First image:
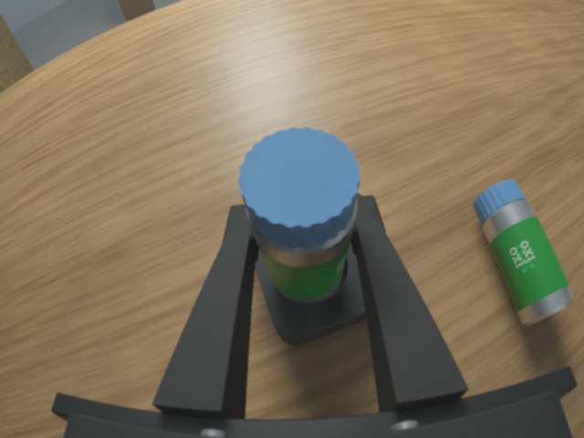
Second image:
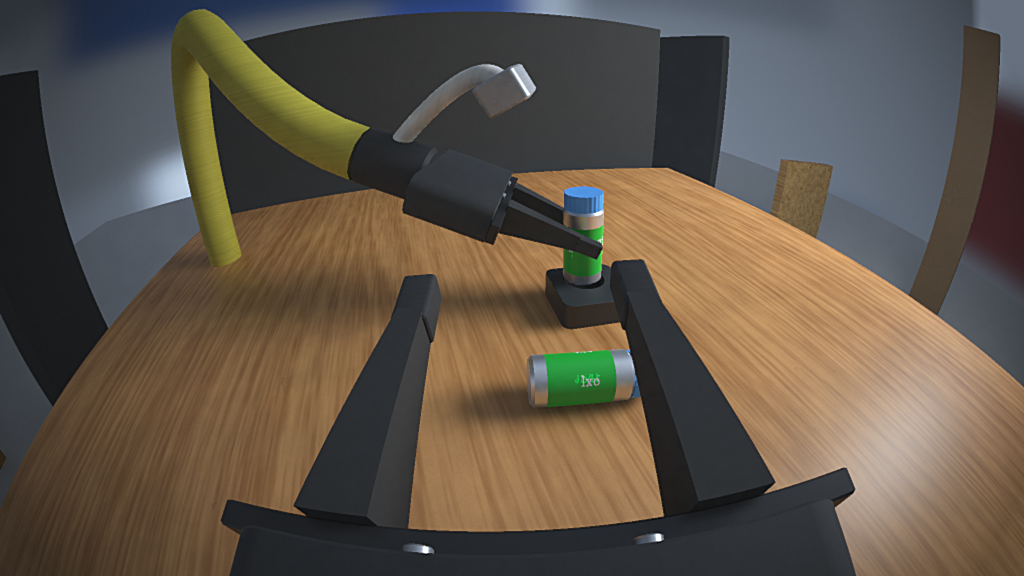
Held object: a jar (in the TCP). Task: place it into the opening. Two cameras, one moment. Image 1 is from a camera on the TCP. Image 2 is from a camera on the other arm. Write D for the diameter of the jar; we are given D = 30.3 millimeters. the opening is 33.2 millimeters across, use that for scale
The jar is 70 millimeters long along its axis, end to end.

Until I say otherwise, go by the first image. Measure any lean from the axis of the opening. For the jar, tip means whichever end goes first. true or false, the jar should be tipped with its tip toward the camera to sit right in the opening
true
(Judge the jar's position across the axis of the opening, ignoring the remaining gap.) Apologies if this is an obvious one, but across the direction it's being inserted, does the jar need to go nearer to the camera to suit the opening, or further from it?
further
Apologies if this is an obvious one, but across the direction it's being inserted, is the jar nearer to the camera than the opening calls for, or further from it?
nearer
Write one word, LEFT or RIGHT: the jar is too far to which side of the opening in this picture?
LEFT
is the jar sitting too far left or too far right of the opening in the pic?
too far left
